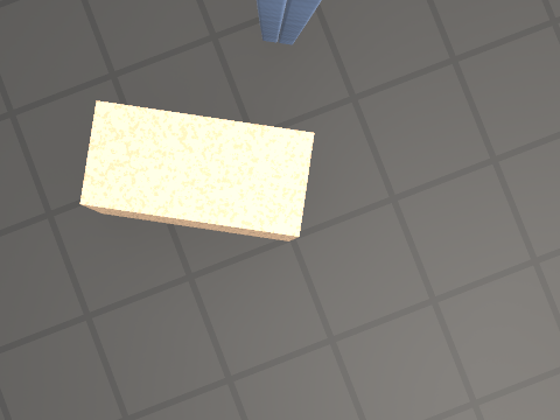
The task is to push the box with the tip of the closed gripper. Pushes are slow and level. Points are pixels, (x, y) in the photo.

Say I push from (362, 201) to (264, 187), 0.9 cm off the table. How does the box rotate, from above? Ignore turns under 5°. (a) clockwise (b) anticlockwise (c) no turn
c
